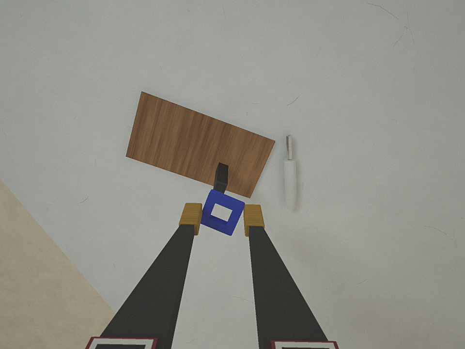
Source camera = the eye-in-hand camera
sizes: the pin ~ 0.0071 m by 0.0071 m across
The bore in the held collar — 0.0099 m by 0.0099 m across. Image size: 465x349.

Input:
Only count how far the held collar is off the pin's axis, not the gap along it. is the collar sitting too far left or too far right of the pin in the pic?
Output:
too far right
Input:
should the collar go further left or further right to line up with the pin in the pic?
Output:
further left
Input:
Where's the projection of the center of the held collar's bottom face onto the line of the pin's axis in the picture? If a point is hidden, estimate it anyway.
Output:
(218, 205)
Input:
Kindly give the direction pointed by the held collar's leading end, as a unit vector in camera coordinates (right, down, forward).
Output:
[0.14, -0.32, 0.94]
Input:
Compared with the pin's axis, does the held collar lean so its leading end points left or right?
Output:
right
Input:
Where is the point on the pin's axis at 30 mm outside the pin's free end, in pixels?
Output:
(218, 212)
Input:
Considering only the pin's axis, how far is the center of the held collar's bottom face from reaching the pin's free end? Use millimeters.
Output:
22.0 mm
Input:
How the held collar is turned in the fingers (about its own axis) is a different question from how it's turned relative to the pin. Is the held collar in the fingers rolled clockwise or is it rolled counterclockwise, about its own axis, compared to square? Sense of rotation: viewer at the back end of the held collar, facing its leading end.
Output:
clockwise
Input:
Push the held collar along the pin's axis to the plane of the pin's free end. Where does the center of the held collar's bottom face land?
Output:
(223, 193)
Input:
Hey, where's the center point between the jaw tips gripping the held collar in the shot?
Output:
(222, 209)
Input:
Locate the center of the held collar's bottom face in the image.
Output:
(222, 210)
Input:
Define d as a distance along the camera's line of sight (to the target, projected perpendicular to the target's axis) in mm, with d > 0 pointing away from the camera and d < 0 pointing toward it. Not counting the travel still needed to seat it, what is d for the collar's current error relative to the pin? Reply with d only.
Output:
3.3
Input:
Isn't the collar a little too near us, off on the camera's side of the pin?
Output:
No
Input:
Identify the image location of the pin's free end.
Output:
(220, 188)
